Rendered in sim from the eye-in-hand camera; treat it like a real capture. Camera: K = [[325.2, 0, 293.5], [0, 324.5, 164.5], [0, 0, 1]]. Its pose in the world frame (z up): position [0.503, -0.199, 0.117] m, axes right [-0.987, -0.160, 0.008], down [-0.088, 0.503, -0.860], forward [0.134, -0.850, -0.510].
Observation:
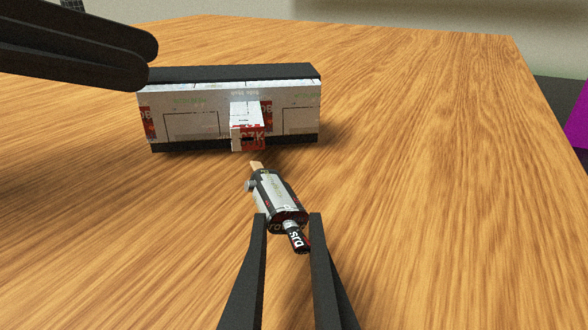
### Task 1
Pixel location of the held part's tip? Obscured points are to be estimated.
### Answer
(255, 162)
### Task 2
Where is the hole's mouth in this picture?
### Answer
(247, 139)
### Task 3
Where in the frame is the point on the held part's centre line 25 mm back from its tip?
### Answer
(271, 191)
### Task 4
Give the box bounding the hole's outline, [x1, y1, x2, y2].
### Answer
[241, 136, 253, 141]
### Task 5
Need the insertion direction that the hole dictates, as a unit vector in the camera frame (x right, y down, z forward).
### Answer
[-0.16, -0.51, 0.85]
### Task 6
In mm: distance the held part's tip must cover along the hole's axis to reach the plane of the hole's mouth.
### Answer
28 mm
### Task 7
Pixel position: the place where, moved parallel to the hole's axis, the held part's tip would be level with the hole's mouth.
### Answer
(252, 138)
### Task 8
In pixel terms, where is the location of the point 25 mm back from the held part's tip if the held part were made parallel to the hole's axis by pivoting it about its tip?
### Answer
(258, 190)
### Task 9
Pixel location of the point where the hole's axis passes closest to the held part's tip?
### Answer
(249, 163)
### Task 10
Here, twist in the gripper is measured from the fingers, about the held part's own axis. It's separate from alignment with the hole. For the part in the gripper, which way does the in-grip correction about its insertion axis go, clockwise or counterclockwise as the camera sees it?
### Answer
counterclockwise
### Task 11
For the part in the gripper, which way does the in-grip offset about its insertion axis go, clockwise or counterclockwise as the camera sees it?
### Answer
clockwise
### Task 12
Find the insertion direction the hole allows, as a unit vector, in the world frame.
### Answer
[0.31, -0.95, 0.00]
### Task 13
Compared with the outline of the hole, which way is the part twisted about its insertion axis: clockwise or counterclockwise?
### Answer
It's twisted clockwise.
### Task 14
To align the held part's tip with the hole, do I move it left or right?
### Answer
left
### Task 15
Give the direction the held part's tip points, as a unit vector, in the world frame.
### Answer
[0.53, -0.85, 0.06]
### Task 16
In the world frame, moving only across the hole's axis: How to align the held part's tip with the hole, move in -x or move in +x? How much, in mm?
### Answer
3 mm +x
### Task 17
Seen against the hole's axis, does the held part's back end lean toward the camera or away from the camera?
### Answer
away
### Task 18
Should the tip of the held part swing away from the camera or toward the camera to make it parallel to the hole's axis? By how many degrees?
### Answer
4° away
